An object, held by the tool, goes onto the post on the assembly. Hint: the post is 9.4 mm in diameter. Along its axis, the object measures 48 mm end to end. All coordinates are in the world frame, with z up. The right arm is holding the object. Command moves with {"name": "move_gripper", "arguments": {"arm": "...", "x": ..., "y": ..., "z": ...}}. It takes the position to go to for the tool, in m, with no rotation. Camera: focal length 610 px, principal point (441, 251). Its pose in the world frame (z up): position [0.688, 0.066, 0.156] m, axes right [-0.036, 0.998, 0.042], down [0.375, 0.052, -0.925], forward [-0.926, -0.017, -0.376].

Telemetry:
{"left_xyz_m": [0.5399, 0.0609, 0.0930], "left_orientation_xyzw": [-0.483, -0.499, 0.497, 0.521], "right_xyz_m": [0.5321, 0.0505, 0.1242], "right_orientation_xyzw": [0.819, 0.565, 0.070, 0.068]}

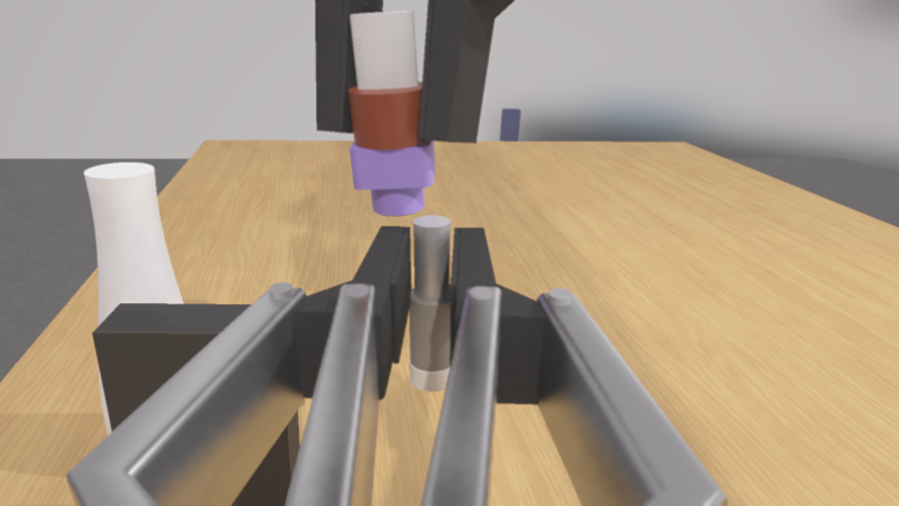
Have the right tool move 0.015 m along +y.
{"name": "move_gripper", "arguments": {"arm": "right", "x": 0.5321, "y": 0.0655, "z": 0.1242}}
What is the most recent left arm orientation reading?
[-0.483, -0.499, 0.497, 0.521]
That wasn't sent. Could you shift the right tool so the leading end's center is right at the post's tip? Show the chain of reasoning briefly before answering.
Now at [0.5321, 0.0505, 0.1242]
Move by [0.0090, 0.0093, -0.0002]
x: 0.5321 + 0.0090 = 0.5411
y: 0.0505 + 0.0093 = 0.0598
z: 0.1242 - 0.0002 = 0.1240
Answer: {"name": "move_gripper", "arguments": {"arm": "right", "x": 0.5411, "y": 0.0598, "z": 0.1240}}
